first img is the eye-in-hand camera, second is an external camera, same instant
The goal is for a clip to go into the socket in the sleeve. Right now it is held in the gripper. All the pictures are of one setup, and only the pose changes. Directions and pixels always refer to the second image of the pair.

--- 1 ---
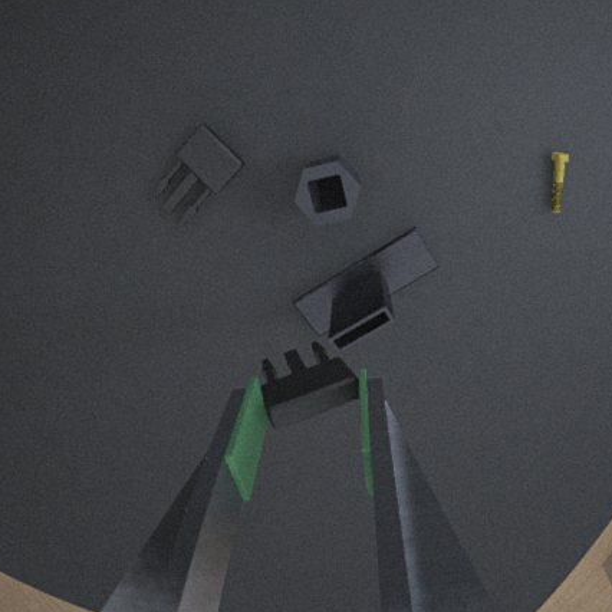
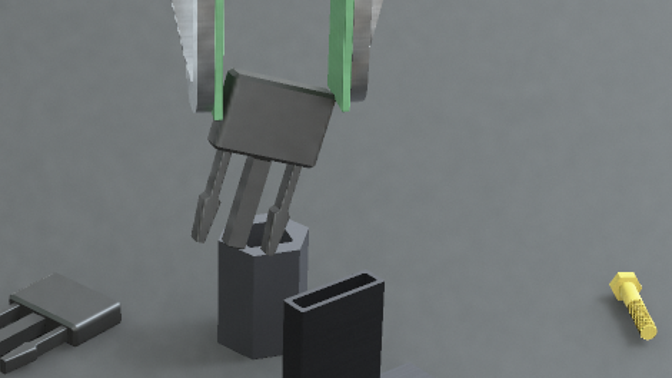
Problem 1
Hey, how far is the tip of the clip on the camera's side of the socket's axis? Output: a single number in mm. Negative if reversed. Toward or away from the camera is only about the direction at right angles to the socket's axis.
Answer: 5.5

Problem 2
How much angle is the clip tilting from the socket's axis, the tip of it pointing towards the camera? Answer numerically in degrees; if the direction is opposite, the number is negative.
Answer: 13

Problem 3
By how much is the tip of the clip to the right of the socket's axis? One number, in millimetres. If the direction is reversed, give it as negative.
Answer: -25.8

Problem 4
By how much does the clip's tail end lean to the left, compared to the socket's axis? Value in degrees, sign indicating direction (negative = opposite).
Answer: -16

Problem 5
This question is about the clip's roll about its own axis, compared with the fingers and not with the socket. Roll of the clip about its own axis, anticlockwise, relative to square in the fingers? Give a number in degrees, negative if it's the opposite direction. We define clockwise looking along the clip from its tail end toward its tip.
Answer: 9

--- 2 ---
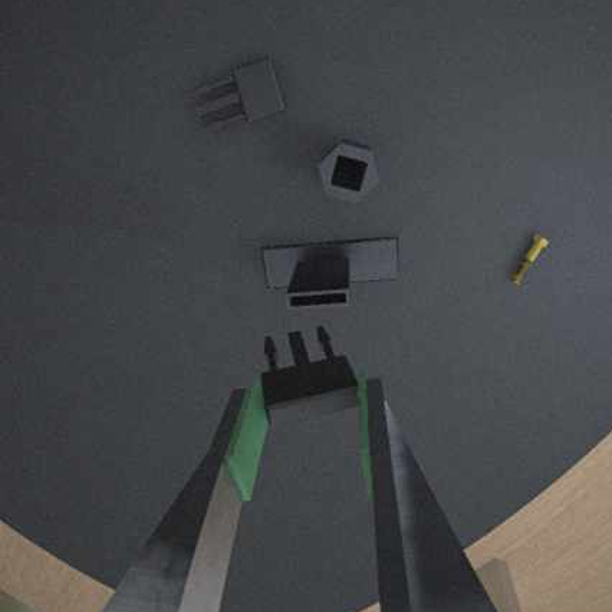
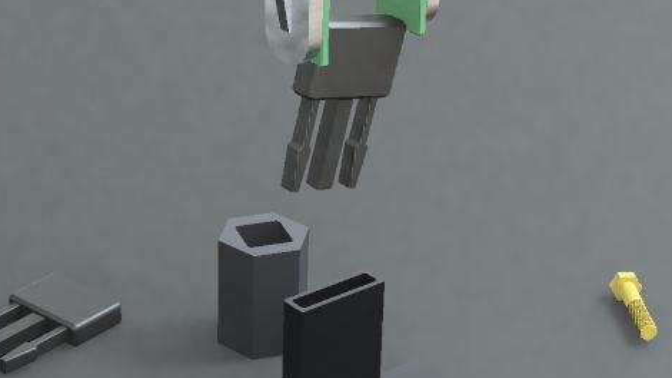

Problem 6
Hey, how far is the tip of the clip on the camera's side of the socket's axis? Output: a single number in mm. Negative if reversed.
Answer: 4.0

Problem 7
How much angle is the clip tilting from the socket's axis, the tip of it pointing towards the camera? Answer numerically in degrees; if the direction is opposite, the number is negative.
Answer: 9

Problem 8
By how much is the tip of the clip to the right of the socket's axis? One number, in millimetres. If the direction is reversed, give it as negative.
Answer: -4.9

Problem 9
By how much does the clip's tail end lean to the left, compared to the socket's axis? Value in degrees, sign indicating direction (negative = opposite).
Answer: -11

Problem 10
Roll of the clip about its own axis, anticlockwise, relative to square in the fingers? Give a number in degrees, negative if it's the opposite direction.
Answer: 0

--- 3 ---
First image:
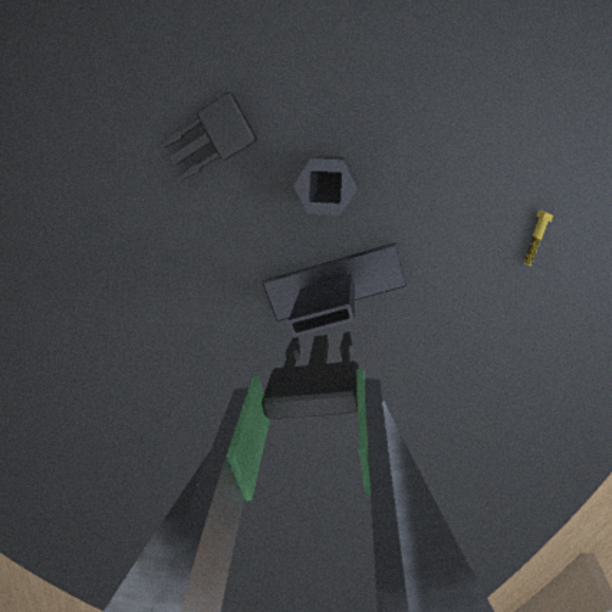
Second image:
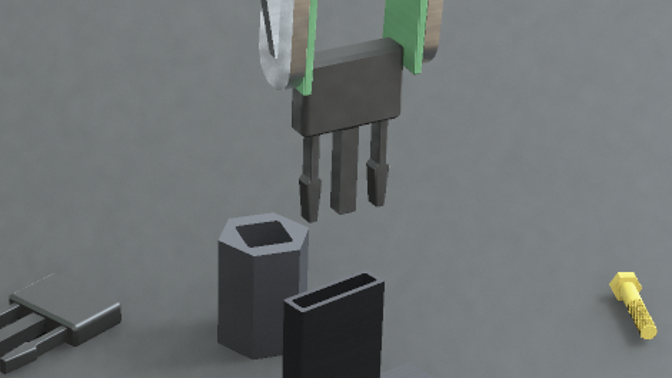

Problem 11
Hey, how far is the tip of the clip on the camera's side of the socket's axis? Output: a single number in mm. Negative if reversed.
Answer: -2.4

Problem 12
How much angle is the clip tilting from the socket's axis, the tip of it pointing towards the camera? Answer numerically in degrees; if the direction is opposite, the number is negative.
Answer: 0

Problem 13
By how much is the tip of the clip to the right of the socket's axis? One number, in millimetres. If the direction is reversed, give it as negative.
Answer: 1.3

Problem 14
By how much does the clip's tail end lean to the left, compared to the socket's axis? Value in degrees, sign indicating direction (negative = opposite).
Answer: 0

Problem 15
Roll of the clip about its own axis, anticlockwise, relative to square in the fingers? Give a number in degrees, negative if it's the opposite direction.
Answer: 1
